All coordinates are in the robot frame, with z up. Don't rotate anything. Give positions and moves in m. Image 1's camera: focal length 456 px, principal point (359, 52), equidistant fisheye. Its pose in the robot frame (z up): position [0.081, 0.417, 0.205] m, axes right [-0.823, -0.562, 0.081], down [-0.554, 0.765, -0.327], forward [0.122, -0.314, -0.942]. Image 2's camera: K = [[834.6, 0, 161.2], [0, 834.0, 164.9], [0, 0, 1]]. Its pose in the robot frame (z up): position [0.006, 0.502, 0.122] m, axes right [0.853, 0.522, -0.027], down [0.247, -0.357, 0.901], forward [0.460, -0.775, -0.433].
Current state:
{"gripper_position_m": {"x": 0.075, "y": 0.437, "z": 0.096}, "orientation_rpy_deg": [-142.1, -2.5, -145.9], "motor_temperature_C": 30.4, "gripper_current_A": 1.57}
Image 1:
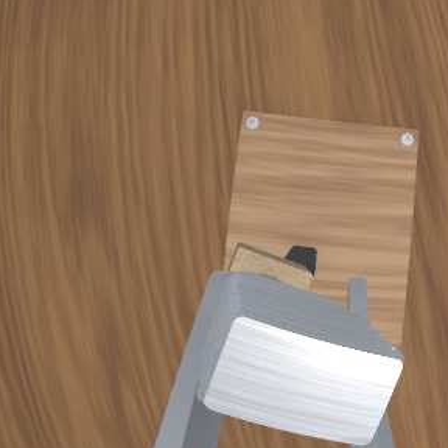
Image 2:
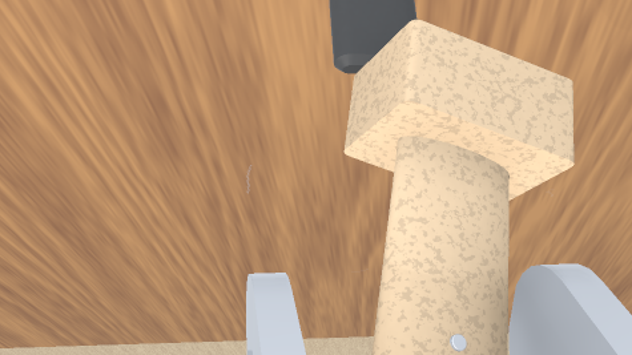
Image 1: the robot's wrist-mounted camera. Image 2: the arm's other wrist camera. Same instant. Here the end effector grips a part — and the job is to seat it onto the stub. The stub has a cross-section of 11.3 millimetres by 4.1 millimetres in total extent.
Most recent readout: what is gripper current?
1.57 A

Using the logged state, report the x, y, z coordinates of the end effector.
{"x": 0.075, "y": 0.437, "z": 0.096}

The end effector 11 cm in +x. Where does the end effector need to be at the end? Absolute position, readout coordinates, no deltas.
{"x": 0.185, "y": 0.437, "z": 0.096}
